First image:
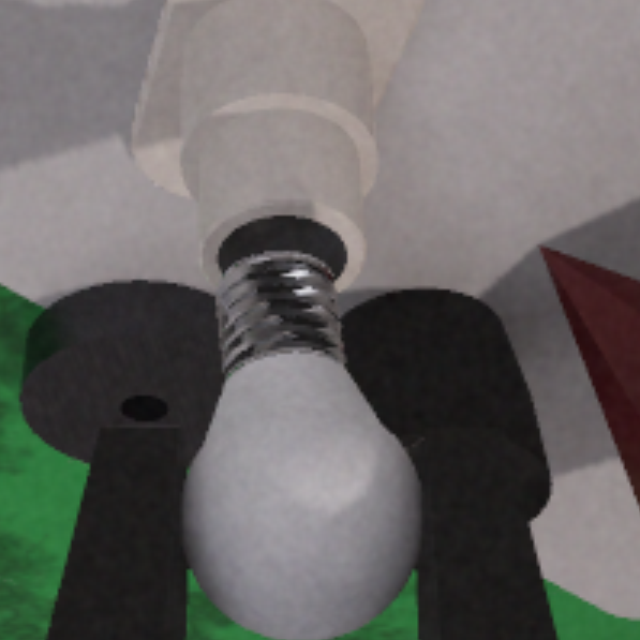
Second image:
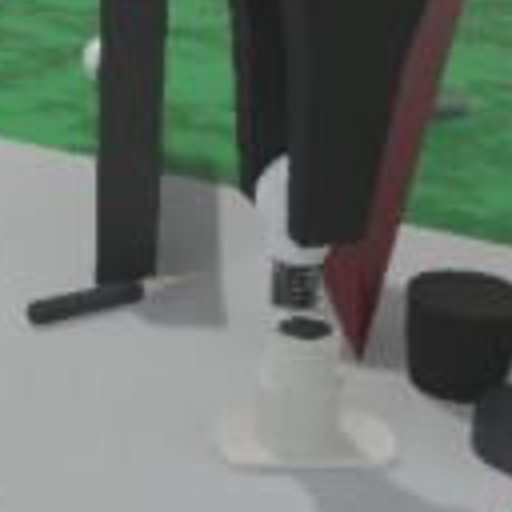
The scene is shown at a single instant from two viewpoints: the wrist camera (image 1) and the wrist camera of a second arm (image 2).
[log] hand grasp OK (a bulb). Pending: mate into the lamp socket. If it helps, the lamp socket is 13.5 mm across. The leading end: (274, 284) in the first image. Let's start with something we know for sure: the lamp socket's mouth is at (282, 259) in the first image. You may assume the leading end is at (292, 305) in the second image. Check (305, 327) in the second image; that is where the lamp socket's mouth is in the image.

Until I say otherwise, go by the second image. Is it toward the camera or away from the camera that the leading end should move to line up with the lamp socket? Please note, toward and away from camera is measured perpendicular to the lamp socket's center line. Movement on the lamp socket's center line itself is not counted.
Away

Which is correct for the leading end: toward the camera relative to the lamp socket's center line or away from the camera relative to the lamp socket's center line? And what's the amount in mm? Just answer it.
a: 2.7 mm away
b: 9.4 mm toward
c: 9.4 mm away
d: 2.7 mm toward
d

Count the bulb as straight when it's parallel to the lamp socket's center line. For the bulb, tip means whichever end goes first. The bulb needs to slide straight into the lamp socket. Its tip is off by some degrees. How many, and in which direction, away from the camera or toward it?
5 degrees, toward the camera.

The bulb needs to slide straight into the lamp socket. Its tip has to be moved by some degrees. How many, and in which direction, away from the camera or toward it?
5 degrees, away from the camera.
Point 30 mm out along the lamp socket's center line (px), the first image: (290, 511)
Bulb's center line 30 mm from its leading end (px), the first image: (307, 563)
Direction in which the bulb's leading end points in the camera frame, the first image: [-0.11, -0.85, 0.52]
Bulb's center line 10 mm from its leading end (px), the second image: (296, 264)
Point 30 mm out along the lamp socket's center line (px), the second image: (315, 210)
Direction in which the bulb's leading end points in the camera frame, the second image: [-0.10, 0.93, 0.36]
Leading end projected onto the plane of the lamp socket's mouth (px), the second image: (290, 331)
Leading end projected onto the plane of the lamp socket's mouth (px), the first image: (273, 231)

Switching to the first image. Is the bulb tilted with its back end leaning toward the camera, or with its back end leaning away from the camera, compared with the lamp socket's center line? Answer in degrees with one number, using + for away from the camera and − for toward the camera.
3

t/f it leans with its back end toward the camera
false

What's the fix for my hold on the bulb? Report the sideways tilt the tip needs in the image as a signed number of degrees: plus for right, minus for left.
4°

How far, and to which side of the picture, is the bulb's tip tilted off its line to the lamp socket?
4° to the left
